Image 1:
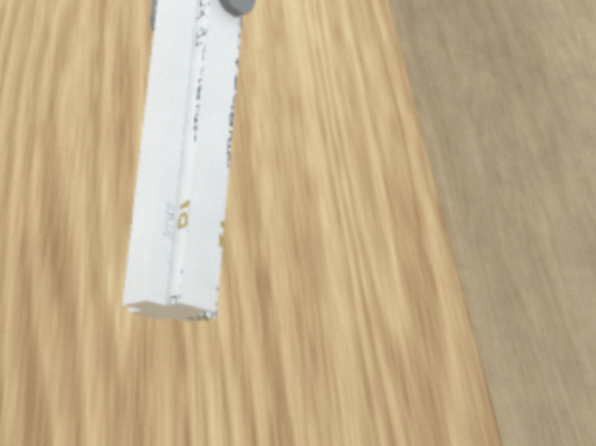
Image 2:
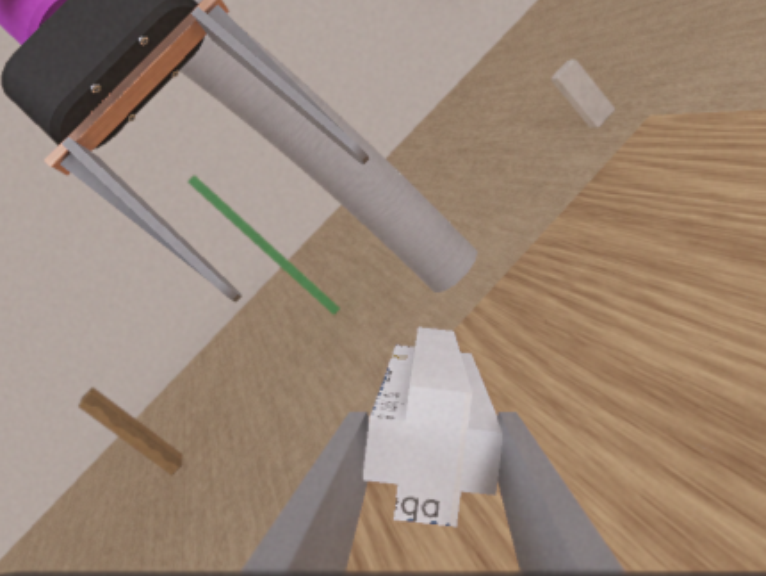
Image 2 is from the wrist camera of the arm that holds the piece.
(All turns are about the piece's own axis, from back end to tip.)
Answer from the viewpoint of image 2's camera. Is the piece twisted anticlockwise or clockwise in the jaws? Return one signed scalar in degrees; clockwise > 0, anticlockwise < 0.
7
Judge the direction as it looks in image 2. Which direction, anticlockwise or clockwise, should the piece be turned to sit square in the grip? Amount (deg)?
7° anticlockwise
